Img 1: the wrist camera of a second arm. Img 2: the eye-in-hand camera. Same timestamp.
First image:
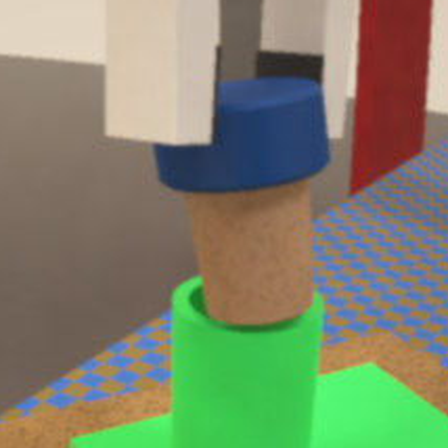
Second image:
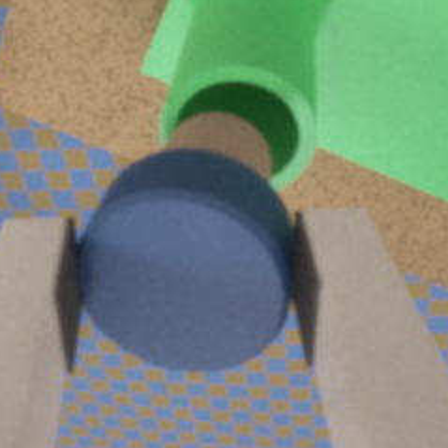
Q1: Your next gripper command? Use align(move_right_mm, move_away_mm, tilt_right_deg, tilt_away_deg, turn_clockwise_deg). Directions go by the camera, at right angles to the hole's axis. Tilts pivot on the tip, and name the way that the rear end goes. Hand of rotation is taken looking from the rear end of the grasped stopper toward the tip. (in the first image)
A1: align(-2.1, 5.1, 9, -4, 0)
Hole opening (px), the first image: (248, 299)
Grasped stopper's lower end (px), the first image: (260, 304)
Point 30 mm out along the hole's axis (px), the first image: (253, 131)
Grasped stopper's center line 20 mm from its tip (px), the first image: (246, 189)
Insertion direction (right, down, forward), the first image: [0.03, 0.89, 0.45]
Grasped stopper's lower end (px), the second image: (217, 162)
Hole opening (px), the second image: (236, 135)
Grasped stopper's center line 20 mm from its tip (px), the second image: (198, 224)
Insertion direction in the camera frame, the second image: [0.16, -0.57, 0.80]
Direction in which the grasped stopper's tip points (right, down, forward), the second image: [0.20, -0.43, 0.88]
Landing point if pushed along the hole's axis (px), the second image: (218, 157)
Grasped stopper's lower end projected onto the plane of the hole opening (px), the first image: (259, 312)

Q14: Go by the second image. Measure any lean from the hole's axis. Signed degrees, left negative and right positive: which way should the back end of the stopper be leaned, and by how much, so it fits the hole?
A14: +3°

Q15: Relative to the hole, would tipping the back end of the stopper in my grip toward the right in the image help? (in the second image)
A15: Yes
